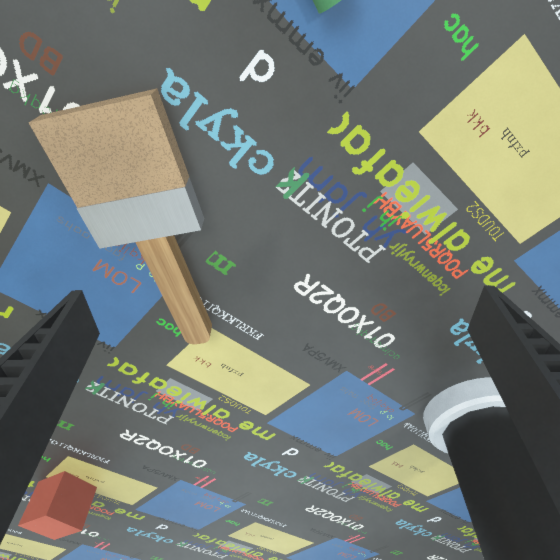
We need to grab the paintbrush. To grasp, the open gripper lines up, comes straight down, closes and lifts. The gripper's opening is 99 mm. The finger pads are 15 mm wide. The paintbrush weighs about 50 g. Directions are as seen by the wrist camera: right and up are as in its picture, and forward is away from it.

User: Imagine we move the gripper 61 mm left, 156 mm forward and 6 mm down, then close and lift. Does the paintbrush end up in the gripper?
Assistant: Yes.

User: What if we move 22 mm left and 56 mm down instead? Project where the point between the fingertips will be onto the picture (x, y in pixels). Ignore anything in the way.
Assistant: (198, 527)

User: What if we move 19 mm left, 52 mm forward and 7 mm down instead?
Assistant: (231, 318)

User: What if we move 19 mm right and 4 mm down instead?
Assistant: (355, 326)

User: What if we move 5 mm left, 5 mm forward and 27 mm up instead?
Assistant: (263, 208)

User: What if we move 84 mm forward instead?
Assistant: (281, 296)

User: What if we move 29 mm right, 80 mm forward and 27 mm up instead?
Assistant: (344, 238)

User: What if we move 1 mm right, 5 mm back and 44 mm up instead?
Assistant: (288, 132)

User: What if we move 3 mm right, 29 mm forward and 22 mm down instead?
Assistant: (292, 369)
